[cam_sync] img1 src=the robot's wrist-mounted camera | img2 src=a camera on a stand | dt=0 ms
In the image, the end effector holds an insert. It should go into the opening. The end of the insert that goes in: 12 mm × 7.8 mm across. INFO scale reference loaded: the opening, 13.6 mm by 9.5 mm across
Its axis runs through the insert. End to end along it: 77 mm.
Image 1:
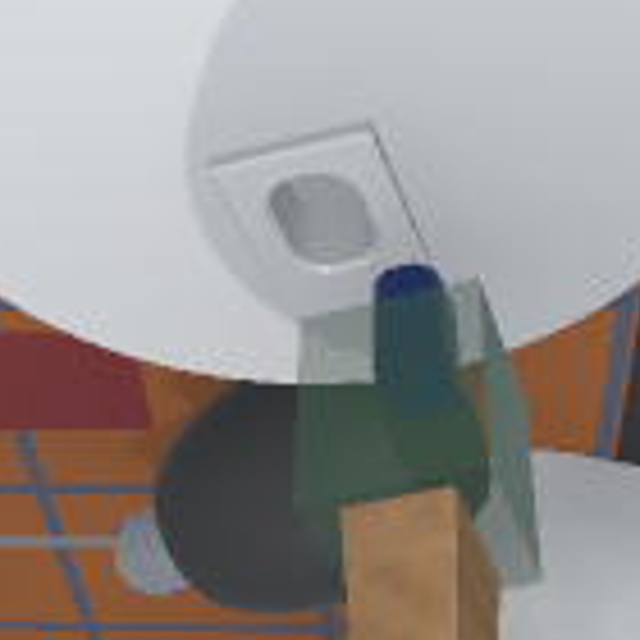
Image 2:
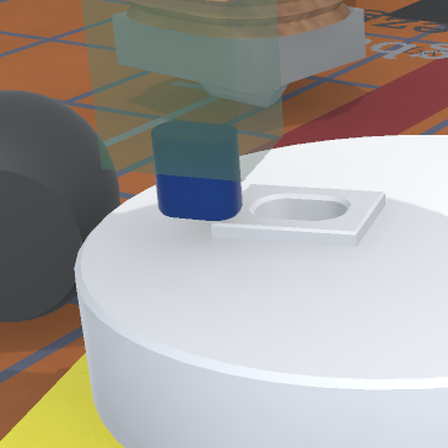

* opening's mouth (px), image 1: (322, 225)
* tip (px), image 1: (414, 300)
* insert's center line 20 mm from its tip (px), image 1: (419, 442)
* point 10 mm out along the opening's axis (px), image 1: (318, 295)
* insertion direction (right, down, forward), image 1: [-0.02, -0.81, 0.59]
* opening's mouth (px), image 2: (300, 206)
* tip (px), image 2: (200, 209)
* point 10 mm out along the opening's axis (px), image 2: (295, 142)
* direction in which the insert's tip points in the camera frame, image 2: [-0.03, 0.87, 0.49]
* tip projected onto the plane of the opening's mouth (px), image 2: (201, 216)
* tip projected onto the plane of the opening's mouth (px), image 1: (415, 293)
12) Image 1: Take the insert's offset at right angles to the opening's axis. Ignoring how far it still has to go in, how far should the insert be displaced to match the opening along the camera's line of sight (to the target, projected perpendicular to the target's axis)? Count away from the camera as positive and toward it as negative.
-10 mm
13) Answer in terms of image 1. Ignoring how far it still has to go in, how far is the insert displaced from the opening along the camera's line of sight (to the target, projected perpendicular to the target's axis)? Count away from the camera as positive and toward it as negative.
+10 mm
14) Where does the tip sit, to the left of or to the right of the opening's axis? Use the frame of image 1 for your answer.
right
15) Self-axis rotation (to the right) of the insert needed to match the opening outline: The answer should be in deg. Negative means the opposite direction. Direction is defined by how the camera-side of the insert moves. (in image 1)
0.0
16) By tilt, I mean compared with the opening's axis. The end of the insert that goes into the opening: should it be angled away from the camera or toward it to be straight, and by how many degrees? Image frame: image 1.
Toward the camera, 2.3°
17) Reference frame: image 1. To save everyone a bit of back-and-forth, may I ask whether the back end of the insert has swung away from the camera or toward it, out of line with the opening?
Toward
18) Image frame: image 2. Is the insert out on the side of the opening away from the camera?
No
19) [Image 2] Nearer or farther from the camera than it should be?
nearer
